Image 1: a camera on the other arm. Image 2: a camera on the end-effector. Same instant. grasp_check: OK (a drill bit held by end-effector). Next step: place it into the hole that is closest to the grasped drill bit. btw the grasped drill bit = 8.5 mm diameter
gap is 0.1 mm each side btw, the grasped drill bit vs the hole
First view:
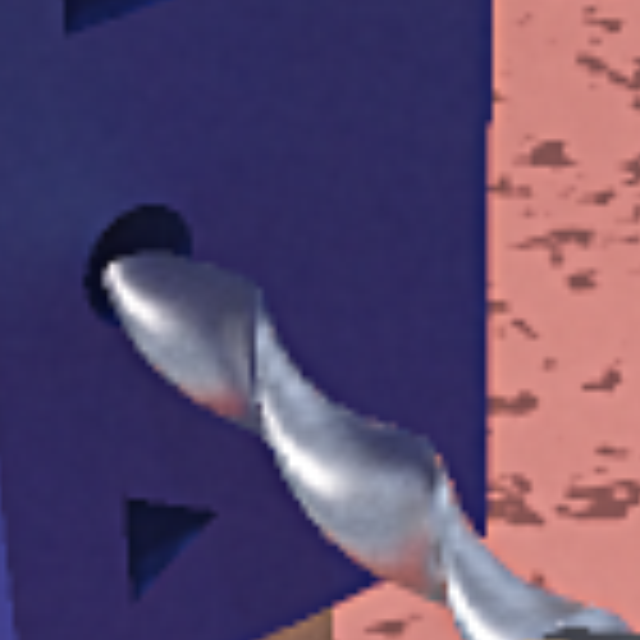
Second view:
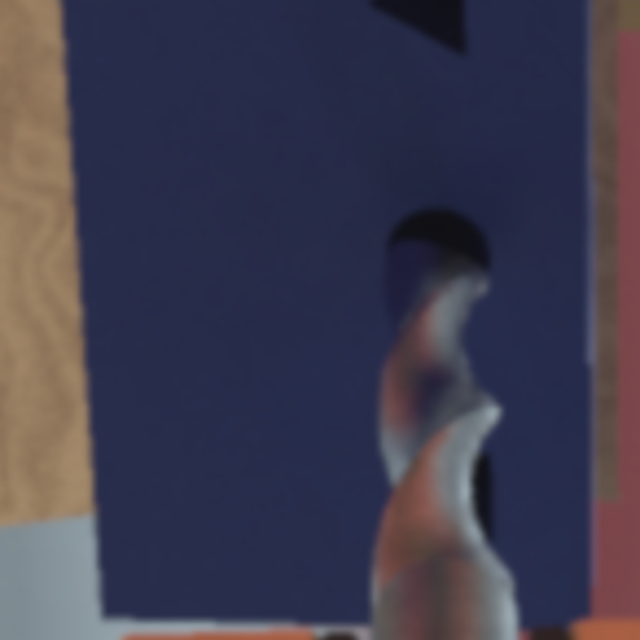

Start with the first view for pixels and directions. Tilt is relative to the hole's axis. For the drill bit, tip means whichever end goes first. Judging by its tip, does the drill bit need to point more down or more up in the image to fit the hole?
down

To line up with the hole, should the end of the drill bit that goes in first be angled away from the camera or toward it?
toward
